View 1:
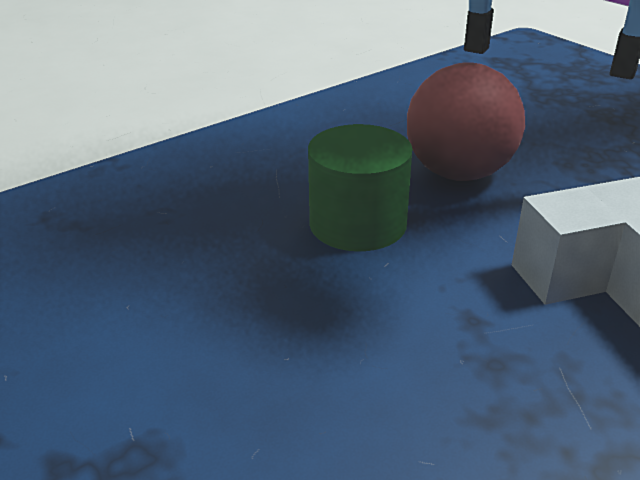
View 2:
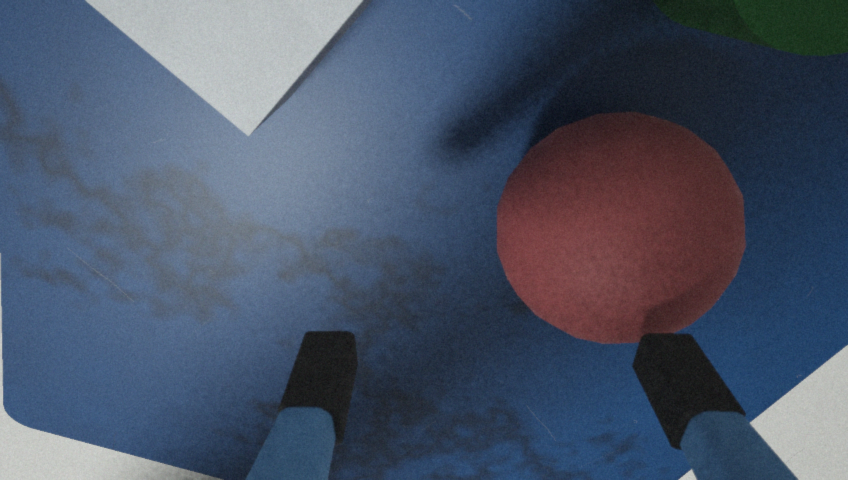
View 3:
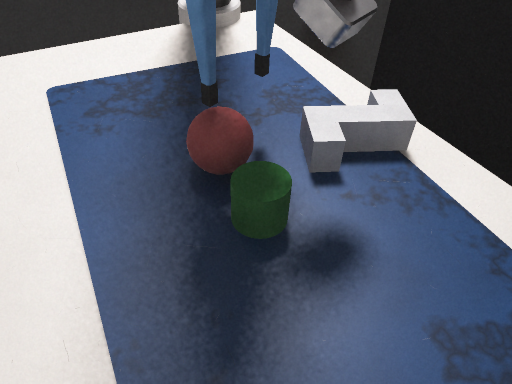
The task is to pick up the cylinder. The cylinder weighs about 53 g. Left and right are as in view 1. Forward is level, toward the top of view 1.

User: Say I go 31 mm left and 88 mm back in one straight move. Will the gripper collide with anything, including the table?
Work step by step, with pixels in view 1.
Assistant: Path of the gripper's tip: [546, 61] to [522, 157]
Height above the table: 61 mm to 61 mm
Nothing is in the way.
Answer: No.
